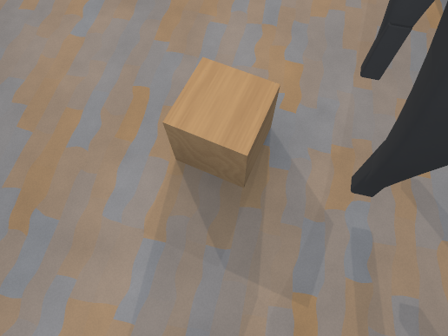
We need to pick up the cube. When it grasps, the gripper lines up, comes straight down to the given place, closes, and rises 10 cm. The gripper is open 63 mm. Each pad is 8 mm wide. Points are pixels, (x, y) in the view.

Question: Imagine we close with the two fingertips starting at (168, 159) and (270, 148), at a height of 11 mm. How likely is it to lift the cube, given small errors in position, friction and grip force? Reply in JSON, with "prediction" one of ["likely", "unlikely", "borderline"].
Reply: {"prediction": "borderline"}
